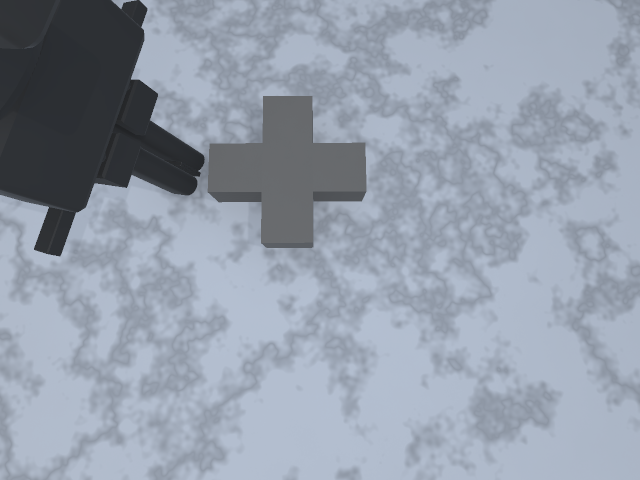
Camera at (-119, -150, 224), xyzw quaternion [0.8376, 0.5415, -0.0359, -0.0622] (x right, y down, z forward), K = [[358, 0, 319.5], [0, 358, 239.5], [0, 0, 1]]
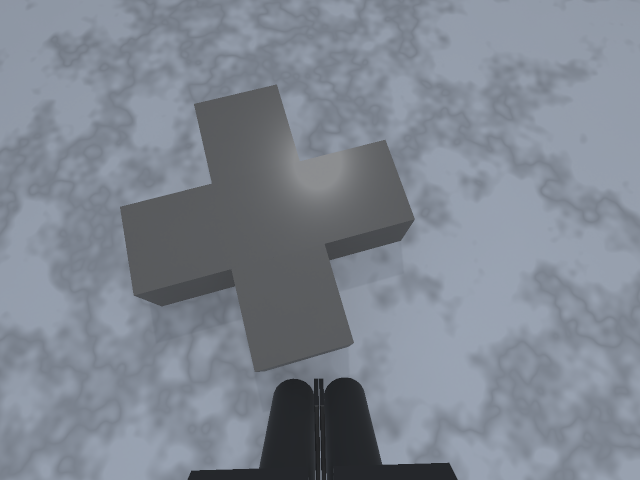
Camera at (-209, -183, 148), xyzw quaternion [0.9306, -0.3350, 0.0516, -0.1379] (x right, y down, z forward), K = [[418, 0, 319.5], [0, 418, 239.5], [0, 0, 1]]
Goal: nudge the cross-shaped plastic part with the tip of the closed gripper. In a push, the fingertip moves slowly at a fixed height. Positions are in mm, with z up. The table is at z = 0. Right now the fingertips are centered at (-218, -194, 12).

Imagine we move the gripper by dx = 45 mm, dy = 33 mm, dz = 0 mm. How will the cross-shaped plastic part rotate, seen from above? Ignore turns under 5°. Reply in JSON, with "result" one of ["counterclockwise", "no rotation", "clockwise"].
{"result": "counterclockwise"}

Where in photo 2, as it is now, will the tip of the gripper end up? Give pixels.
(359, 243)

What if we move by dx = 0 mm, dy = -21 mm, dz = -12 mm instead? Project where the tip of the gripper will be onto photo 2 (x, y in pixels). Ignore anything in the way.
(360, 464)

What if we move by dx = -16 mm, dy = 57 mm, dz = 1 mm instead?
(169, 303)

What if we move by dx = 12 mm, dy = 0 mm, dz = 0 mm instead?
(349, 387)
